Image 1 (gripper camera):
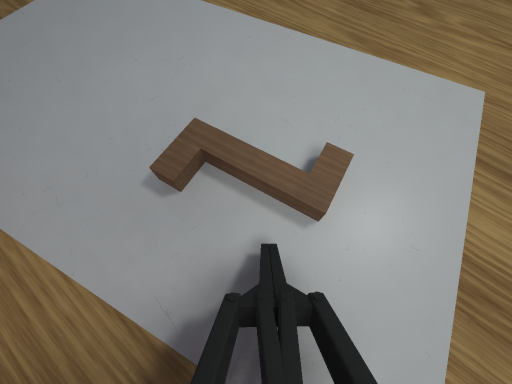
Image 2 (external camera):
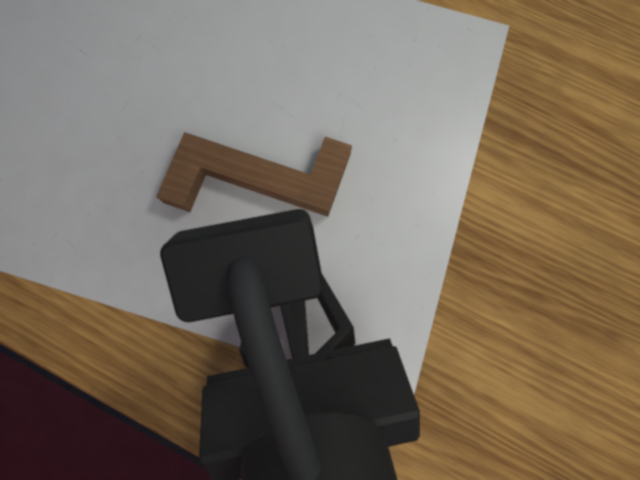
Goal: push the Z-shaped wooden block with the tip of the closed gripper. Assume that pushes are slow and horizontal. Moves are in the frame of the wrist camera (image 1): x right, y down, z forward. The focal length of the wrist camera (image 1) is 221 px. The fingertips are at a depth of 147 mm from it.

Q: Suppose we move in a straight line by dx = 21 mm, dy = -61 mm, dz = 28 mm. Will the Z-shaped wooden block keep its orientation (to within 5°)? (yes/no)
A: no
